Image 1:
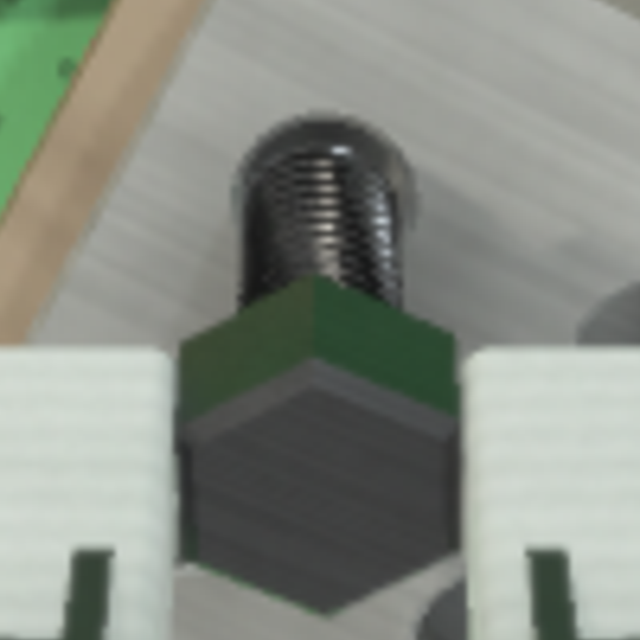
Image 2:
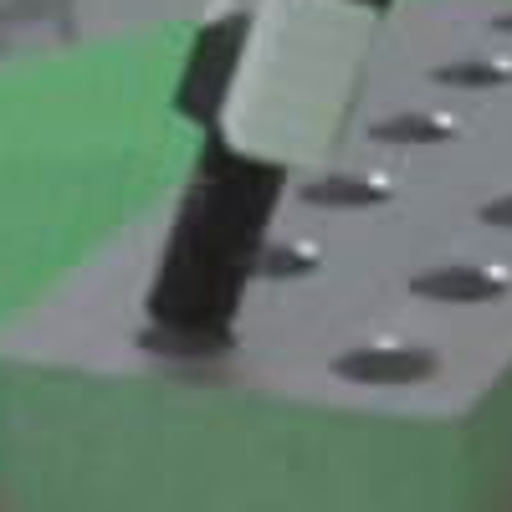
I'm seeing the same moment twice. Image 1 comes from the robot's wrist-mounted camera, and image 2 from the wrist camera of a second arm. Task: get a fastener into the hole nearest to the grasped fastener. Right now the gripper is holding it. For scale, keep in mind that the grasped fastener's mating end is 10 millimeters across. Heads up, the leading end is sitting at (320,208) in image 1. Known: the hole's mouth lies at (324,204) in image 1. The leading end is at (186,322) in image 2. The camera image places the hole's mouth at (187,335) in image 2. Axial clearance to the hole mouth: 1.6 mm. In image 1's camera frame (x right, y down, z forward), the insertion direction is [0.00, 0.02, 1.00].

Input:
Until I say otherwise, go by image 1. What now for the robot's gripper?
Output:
Tilt the fastener's tail end 19 degrees up in the image, pivoting on its leading end. Then push it straight in.
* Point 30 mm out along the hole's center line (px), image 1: (323,316)
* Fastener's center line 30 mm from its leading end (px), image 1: (320,485)
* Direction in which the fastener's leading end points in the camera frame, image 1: [0.00, -0.31, 0.95]
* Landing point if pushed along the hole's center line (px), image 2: (186,336)
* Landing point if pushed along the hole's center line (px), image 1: (320,202)
